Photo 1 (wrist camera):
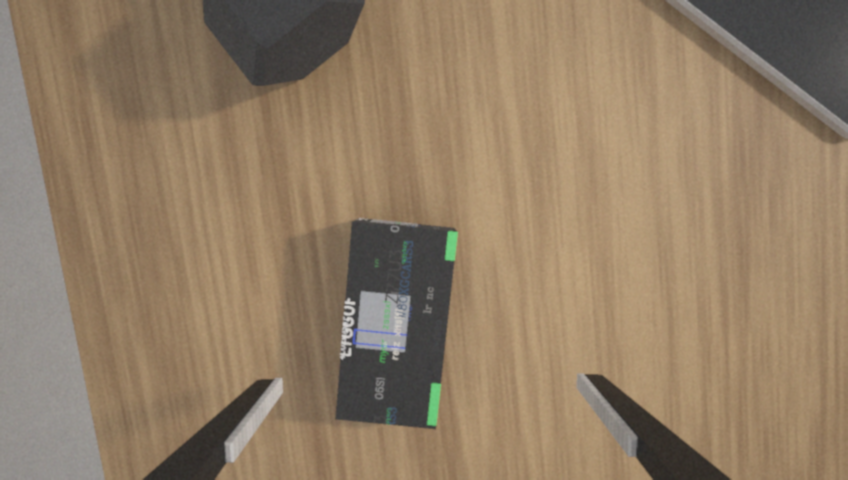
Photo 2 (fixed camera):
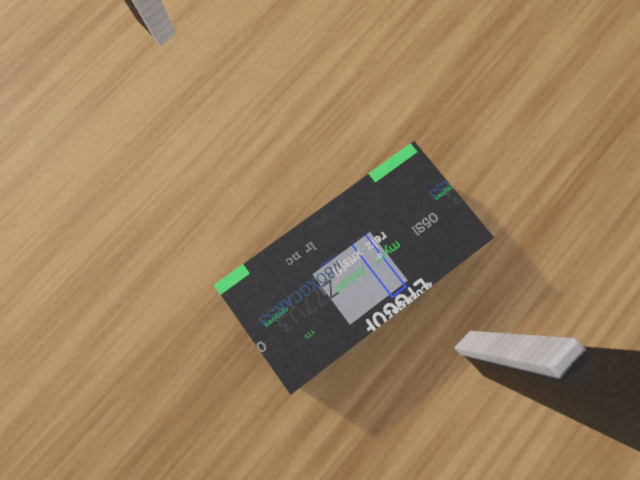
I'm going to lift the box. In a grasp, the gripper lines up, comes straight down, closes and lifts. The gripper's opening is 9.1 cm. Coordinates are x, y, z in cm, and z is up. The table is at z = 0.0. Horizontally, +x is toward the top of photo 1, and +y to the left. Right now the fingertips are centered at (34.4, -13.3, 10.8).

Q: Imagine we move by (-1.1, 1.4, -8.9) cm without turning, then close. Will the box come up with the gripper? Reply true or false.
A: true
